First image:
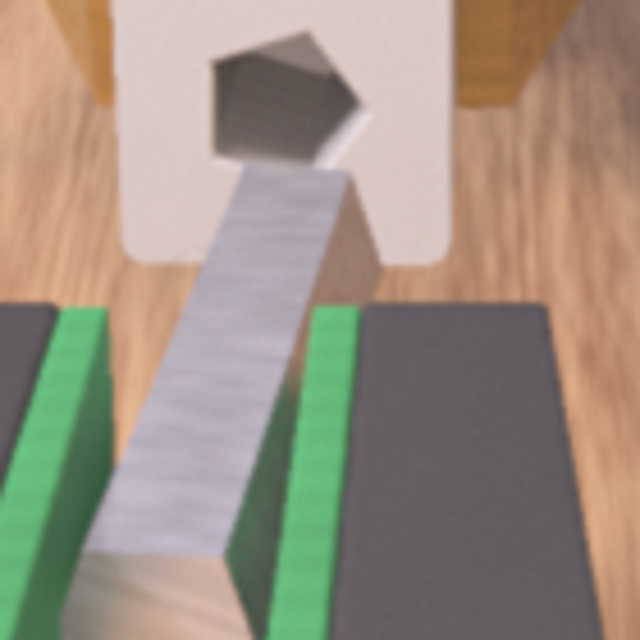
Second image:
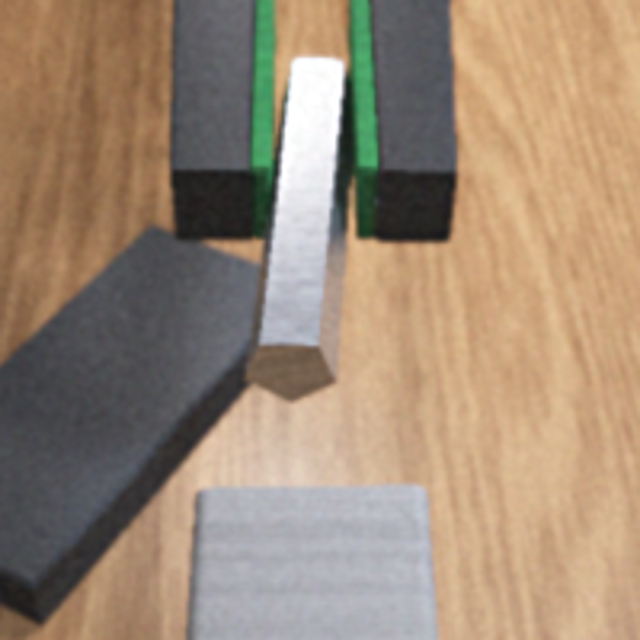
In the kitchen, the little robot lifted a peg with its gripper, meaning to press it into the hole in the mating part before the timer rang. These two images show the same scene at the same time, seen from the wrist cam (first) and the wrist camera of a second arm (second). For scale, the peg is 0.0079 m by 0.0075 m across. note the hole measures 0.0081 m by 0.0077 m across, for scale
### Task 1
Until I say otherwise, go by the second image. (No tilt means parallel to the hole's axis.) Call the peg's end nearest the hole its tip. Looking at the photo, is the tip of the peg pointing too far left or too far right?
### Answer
It's pointing too far left.
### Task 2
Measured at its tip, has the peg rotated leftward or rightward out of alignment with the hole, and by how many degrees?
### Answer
Leftward, 4°
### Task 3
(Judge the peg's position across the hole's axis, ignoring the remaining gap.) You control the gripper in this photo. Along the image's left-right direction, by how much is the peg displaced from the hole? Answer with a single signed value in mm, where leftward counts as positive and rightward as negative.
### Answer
+1.7 mm
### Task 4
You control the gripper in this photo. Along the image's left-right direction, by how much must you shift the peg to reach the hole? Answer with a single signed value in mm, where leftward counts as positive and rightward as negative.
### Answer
-1.7 mm
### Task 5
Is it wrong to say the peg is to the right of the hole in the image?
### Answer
Yes
